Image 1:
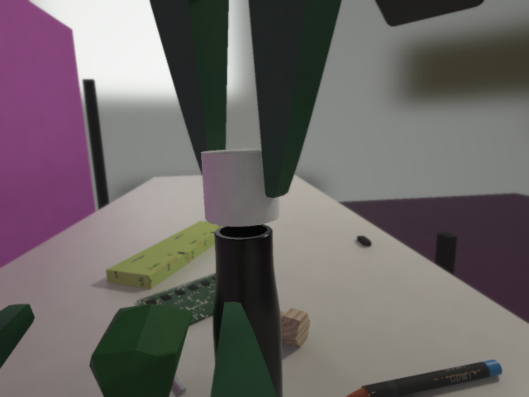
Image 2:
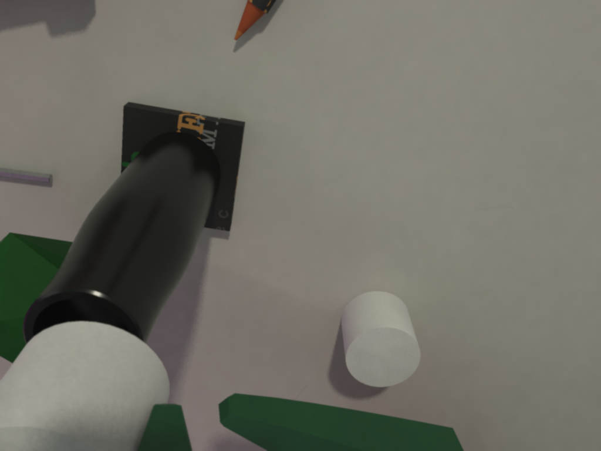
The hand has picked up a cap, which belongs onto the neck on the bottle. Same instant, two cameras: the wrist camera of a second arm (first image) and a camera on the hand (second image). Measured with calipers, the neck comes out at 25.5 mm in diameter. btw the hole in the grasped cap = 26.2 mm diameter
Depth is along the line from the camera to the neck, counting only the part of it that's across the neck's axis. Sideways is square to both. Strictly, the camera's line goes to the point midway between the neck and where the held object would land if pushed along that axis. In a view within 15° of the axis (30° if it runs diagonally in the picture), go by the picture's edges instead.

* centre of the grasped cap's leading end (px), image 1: (242, 216)
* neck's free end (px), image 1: (243, 230)
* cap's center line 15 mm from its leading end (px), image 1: (241, 180)
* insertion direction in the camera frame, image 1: [0.03, 0.98, 0.19]
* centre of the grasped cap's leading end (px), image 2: (94, 382)
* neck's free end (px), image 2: (82, 340)
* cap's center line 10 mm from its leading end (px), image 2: (76, 418)
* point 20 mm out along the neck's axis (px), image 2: (43, 408)
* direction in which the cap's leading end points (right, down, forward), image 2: [-0.01, -0.43, 0.90]
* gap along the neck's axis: 8 mm
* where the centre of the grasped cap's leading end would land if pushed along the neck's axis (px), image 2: (107, 356)
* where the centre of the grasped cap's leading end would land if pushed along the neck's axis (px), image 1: (243, 234)
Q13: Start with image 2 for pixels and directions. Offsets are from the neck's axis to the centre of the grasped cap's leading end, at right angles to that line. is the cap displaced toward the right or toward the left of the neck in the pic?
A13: toward the right
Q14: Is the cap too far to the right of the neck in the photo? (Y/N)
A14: Y
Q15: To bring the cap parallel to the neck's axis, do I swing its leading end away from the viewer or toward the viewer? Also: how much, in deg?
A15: 0 degrees
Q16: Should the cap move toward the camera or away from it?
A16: toward
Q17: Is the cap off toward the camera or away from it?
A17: away
